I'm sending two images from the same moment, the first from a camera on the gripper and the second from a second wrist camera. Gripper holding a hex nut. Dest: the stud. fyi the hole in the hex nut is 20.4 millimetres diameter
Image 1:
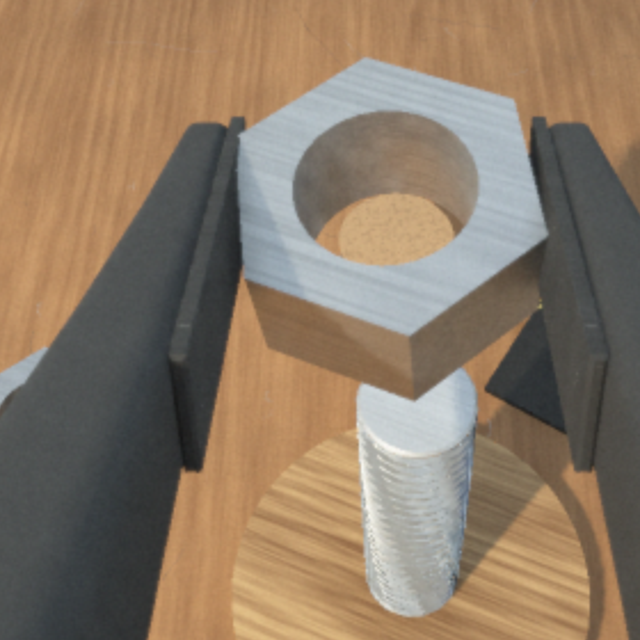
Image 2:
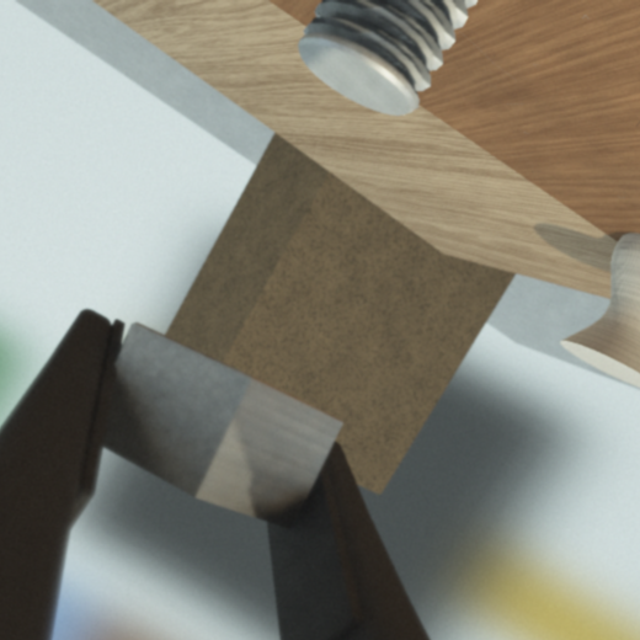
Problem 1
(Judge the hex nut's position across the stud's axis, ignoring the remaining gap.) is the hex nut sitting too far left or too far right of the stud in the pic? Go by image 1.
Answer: too far left

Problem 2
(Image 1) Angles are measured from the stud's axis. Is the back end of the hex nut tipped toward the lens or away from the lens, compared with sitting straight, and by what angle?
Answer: Toward the lens, 6°

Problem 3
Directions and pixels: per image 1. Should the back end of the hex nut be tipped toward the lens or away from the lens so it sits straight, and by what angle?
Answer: Away from the lens, 6°

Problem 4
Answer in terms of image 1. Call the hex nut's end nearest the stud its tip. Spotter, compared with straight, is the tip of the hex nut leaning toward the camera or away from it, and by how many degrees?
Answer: Away from the camera, 6°

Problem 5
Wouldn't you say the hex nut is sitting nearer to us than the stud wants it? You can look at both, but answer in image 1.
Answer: Yes

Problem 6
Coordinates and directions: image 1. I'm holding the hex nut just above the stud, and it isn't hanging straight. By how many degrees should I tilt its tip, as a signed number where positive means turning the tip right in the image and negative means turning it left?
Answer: -2°
